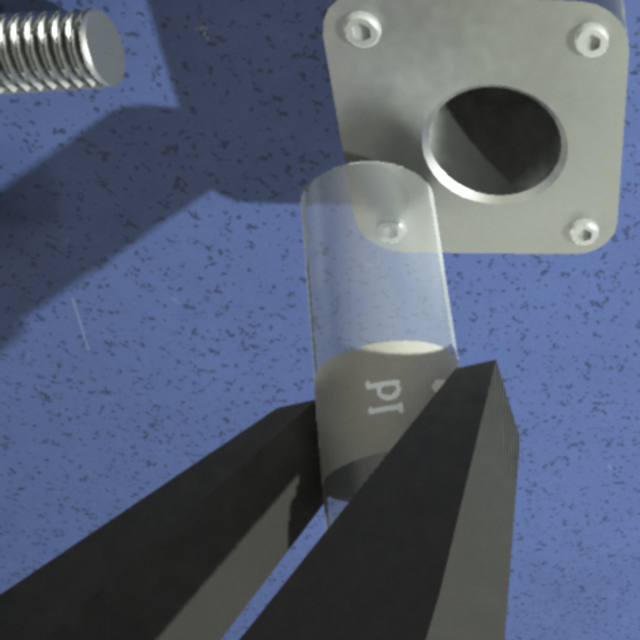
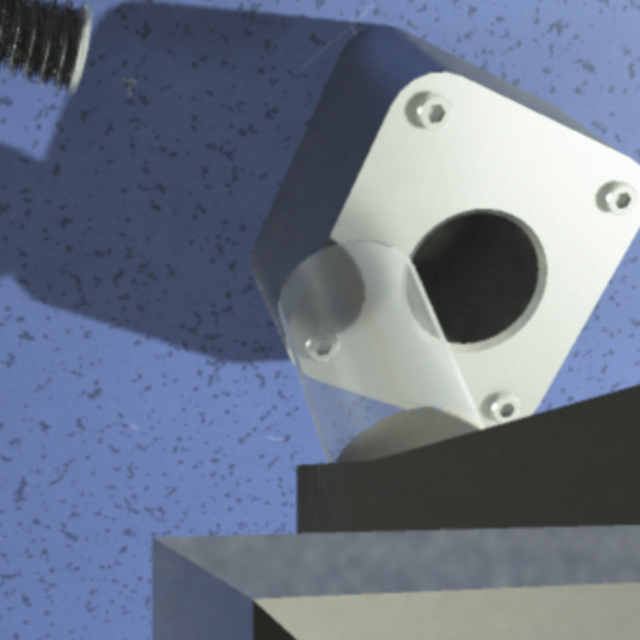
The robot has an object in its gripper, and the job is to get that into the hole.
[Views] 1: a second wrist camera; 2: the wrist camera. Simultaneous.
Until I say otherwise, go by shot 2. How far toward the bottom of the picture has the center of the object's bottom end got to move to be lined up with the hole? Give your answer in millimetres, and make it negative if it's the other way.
3.4
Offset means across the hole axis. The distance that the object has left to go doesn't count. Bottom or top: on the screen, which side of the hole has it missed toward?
top
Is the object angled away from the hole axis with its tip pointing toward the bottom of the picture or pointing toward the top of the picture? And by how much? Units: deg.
up, 20°
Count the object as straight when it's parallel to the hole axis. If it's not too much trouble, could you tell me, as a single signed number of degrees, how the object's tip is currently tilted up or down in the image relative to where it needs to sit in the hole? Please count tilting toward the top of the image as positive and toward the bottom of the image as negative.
+20°
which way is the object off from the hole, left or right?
left
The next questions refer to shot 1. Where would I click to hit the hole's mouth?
(495, 147)
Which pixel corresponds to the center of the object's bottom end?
(367, 196)
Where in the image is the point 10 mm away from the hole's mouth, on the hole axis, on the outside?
(493, 186)
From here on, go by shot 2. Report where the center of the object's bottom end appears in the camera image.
(346, 290)
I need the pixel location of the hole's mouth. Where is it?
(475, 283)
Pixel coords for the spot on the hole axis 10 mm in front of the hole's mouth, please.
(498, 311)
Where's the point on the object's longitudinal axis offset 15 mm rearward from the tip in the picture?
(376, 370)
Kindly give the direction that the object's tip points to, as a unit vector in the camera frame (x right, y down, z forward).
[-0.30, -0.75, 0.59]
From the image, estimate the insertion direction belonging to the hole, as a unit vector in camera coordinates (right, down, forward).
[-0.30, -0.49, 0.82]
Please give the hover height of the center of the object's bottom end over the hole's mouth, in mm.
4.8 mm
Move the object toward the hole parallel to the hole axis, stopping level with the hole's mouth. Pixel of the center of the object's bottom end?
(338, 277)
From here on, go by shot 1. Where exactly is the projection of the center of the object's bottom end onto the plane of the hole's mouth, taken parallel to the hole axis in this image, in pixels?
(371, 177)
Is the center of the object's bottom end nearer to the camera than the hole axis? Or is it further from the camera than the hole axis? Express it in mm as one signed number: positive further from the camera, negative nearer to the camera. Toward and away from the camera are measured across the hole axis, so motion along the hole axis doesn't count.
9.7
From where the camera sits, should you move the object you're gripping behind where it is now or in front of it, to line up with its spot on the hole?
In front
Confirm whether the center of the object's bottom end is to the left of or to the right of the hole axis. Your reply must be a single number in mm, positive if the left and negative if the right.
17.7
